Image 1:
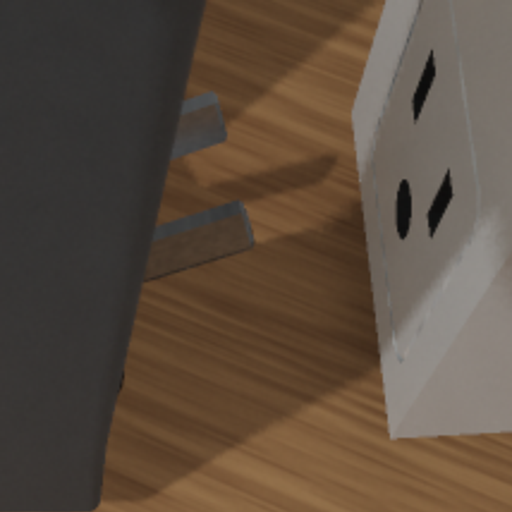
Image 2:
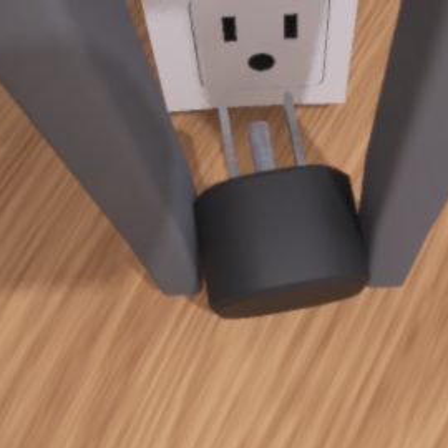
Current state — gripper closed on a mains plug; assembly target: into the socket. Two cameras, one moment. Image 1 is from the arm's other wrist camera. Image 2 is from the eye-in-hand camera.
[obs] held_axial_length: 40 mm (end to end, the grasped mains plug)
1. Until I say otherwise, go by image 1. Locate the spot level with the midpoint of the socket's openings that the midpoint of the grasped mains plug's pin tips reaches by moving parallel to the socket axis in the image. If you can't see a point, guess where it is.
[407, 185]
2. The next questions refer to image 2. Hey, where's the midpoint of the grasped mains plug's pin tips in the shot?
[256, 113]
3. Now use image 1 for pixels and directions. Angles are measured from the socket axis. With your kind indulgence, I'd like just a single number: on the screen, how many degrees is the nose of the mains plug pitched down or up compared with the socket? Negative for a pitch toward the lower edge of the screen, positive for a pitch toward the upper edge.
+14°
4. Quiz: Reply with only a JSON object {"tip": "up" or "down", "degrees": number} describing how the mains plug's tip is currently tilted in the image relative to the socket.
{"tip": "up", "degrees": 14}
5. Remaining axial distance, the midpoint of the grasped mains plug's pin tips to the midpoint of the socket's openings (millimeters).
16.8 mm
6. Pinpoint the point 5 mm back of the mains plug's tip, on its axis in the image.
[196, 211]
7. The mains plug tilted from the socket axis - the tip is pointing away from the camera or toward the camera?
Toward
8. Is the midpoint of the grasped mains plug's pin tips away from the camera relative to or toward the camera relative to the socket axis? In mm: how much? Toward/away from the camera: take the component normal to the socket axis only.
Away, 3.9 mm
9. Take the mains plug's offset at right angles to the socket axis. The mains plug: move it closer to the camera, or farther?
Closer
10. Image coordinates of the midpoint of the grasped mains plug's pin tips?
[242, 196]
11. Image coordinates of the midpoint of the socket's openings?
[417, 176]
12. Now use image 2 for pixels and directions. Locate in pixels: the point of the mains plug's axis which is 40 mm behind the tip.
[291, 301]
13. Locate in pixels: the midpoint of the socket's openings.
[260, 44]
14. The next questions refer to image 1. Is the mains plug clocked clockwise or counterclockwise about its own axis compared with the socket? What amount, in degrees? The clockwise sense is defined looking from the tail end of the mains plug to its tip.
Counterclockwise, 2°
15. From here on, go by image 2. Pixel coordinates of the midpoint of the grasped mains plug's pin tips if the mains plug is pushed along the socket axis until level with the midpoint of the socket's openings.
[254, 55]
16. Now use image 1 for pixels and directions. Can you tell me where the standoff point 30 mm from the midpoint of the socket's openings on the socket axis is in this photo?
[116, 197]
